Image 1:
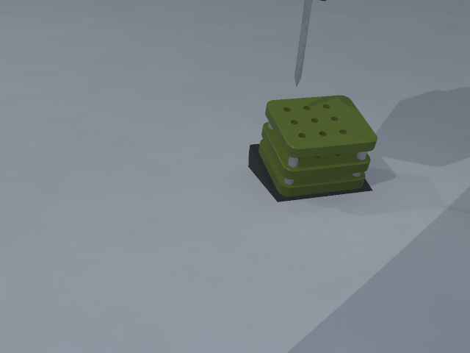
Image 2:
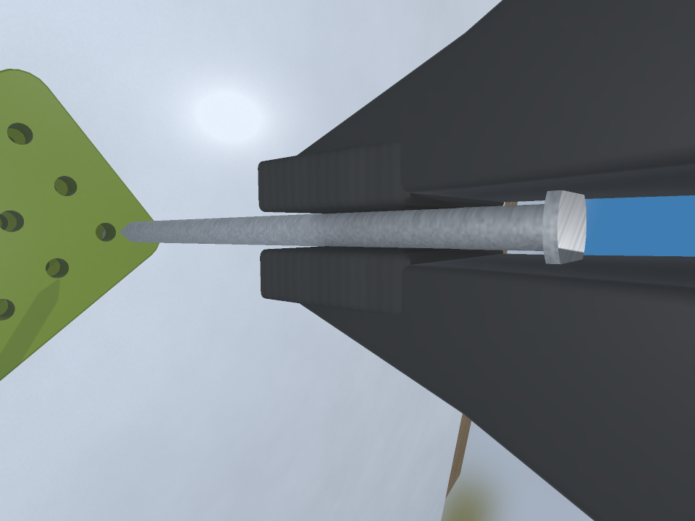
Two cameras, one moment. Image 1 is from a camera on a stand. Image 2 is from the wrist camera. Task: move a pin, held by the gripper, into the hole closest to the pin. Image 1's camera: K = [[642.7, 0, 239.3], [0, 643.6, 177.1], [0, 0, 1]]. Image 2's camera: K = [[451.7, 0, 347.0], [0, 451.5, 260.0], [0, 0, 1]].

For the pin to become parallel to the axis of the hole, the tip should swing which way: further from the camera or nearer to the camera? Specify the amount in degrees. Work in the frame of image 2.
further, 3°
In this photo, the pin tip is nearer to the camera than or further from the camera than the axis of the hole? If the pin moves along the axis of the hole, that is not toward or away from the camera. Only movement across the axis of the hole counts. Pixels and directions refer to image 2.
nearer
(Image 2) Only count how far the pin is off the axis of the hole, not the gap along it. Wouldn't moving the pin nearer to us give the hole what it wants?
No
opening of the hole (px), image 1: [287, 109]
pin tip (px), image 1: [296, 86]
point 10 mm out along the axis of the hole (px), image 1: [290, 94]
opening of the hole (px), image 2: [105, 232]
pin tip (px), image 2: [121, 232]
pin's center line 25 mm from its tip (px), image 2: [193, 231]
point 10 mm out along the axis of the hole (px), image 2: [123, 231]
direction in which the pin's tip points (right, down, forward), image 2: [-0.76, -0.04, 0.65]
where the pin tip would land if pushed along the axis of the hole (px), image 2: [92, 232]
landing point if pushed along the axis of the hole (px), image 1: [291, 110]
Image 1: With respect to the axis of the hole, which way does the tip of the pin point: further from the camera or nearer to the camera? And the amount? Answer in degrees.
nearer, 1°
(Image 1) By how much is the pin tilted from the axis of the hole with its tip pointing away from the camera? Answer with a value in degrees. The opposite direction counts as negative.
-1
